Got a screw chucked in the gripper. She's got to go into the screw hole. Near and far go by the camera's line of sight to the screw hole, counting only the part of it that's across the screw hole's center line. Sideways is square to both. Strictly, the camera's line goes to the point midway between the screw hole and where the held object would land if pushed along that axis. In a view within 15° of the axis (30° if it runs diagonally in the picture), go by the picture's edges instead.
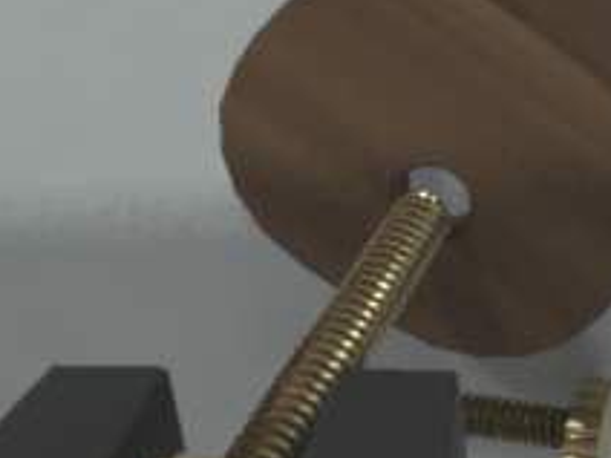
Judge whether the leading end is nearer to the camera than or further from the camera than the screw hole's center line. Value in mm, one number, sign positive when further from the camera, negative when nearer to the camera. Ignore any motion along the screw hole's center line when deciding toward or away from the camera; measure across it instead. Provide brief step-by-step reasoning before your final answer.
Leading end at [424, 214], screw hole at [432, 203]
Gap along the axis ≈ 1.7 mm
Pushed straight in, it lands at [431, 203]
Its miss has a component of 0.2 px further from the camera
Scale that way ≈ 9.41 px/mm
Offset = 0.2 / 9.41 = 0.0 mm
Answer: 0.0
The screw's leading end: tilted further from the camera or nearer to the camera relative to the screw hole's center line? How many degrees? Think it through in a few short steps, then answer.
Leading end at [424, 214]
20 mm back along its center line: [323, 370]
If it were straight, that would be at [321, 362]
The difference has a component of 5.9 px further from the camera
At about 10.3 px/mm, that's 5.9 / 10.3 = 0.6 mm
Its rear end leans asin(0.6 / 20) = 2° that way, so its leading end points nearer to the camera
Answer: nearer, 2 degrees
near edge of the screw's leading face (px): [437, 195]
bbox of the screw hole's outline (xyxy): [397, 171, 467, 233]
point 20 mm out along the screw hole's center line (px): [331, 347]
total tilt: 2 degrees
